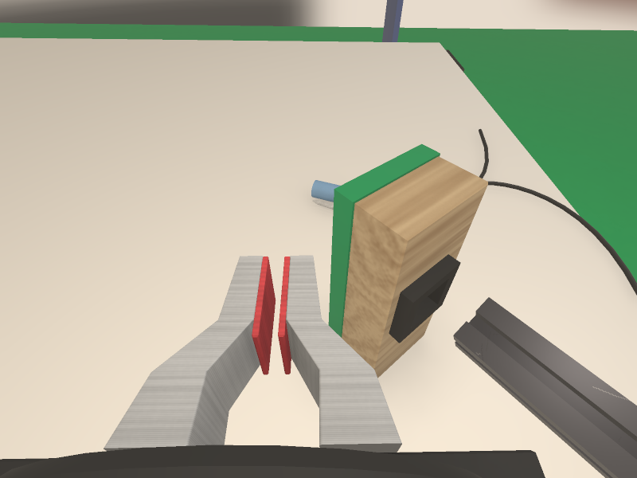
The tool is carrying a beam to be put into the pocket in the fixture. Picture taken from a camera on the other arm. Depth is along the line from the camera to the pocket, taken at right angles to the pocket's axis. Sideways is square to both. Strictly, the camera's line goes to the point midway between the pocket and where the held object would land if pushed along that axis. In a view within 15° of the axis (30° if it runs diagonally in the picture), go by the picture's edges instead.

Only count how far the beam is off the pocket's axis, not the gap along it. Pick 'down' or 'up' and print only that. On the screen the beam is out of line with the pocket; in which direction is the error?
up
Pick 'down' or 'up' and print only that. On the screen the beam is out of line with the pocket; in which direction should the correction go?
down
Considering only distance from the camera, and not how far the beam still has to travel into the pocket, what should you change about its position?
Move it farther from the camera
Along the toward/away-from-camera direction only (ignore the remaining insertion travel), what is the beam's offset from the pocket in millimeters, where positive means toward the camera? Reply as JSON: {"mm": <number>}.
{"mm": 5.9}
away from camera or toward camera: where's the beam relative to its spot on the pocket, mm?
toward camera, 5.9 mm
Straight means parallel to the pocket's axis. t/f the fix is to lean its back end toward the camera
false
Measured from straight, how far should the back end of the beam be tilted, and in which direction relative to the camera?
3°, away from the camera
